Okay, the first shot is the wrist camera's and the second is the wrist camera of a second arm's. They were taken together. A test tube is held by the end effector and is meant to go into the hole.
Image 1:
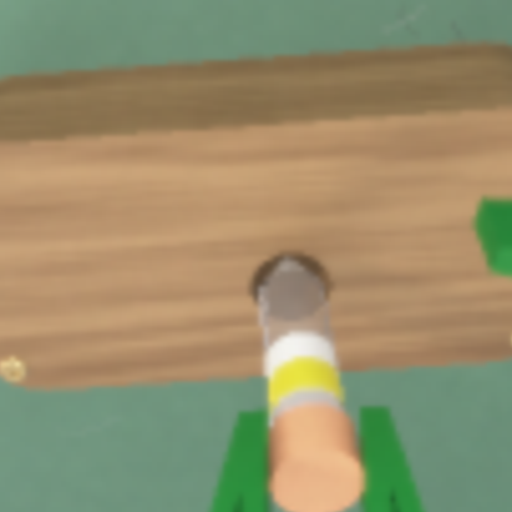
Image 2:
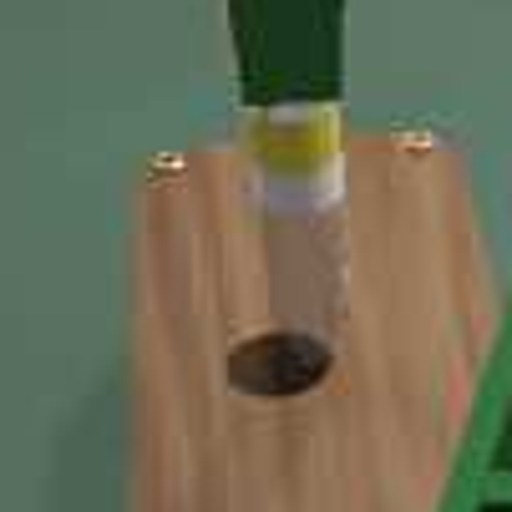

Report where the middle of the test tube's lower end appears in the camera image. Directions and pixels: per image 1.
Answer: [287, 265]
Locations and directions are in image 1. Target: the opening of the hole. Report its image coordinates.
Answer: [291, 287]
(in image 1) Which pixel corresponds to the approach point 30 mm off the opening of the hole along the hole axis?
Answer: [296, 398]
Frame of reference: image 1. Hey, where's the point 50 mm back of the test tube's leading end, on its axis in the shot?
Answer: [315, 466]
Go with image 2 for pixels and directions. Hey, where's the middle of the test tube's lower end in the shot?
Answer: [314, 357]
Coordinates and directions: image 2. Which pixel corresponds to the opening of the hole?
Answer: [278, 364]
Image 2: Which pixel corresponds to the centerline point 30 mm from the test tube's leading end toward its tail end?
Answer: [296, 163]
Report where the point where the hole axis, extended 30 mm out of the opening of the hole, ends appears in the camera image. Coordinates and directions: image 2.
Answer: [260, 162]
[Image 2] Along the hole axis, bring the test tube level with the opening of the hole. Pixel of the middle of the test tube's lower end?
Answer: [314, 358]
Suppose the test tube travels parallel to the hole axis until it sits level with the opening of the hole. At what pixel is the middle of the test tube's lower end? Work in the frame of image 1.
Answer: [287, 264]
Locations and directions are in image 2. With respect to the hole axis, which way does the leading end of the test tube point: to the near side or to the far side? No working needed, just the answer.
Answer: far side
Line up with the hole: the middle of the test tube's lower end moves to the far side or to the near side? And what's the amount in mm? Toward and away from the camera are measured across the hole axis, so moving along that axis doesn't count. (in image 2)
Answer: near side, 0.4 mm
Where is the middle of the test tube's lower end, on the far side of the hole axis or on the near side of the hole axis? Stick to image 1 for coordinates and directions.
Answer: near side
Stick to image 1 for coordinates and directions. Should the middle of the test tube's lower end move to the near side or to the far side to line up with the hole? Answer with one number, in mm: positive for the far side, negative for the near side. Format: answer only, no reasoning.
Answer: +4.5
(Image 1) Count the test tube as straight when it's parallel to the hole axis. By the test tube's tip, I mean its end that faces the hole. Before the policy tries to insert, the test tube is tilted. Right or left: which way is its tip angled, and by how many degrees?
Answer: Left, 3 degrees
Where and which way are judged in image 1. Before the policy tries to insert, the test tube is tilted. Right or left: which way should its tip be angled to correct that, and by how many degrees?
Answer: Right, 3 degrees
